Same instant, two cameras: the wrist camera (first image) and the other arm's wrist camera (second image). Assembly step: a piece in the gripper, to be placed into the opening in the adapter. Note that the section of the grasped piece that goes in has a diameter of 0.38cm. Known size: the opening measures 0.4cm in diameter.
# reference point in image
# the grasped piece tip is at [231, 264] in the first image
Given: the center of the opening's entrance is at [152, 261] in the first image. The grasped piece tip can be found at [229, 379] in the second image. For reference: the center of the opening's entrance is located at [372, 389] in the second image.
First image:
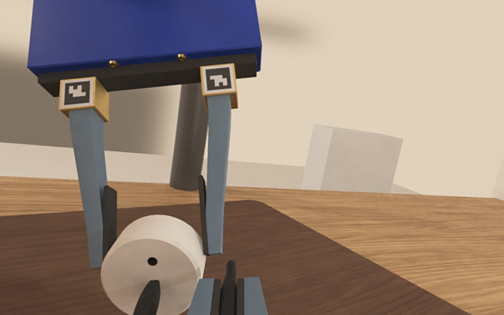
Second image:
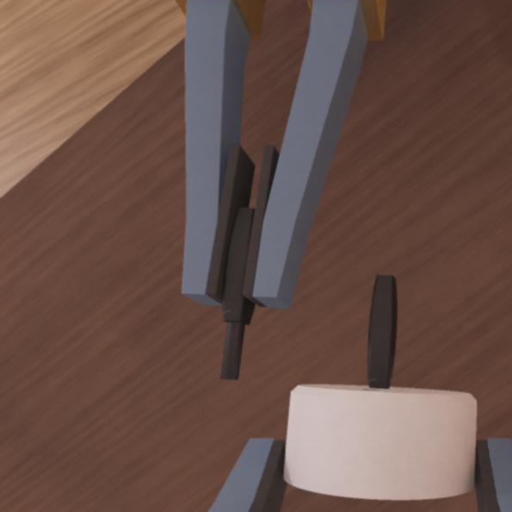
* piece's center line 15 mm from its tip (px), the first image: [230, 289]
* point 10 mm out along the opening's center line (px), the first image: [145, 276]
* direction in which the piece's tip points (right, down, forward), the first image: [-0.02, -0.31, 0.95]
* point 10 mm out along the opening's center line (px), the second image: [375, 340]
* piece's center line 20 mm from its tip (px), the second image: [241, 287]
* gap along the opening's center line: 0.5 mm
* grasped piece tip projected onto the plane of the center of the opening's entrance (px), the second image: [229, 381]
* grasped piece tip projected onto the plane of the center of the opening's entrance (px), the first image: [231, 263]
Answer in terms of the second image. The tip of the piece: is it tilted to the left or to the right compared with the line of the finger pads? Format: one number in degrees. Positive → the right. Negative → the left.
-0.1
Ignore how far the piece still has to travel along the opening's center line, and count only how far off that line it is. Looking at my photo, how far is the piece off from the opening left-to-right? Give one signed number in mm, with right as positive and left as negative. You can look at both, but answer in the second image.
-29.6 mm
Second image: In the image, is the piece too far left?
Yes
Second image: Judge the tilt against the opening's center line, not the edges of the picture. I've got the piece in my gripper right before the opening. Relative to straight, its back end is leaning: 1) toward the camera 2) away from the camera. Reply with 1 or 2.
2
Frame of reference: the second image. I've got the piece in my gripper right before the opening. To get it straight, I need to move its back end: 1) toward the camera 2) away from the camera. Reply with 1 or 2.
1
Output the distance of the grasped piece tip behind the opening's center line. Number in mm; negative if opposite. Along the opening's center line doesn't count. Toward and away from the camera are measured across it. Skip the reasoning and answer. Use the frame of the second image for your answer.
+9.9
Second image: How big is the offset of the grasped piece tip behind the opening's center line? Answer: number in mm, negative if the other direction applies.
+9.9
